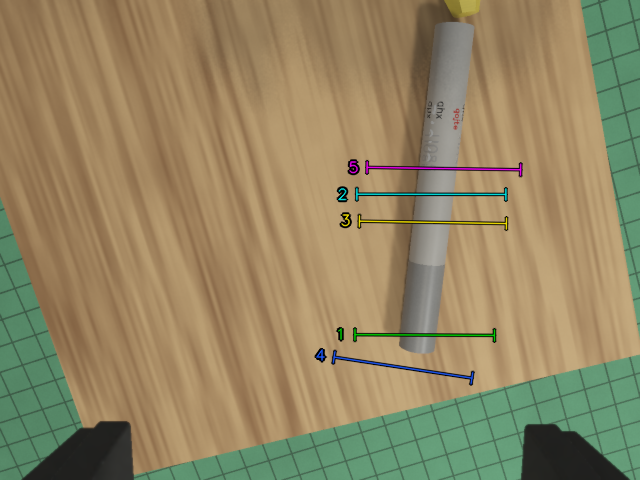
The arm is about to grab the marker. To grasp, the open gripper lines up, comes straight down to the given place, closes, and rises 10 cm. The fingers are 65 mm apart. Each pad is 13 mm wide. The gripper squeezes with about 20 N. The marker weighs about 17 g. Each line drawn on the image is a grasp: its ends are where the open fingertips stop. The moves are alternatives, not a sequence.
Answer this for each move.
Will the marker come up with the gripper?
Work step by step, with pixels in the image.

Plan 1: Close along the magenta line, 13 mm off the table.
Open fingertips: (367, 167) and (520, 169)
Way in: clear.
The fingers overlap it by 3 mm from their tips.
They meet a corner or a slope.
That's too steep for friction to hold.
Answer: No

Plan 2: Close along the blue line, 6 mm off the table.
Open fingertips: (334, 357) and (471, 378)
Way in: clear.
Between the pads: nothing. They close 5 mm to the side of it.
Answer: No
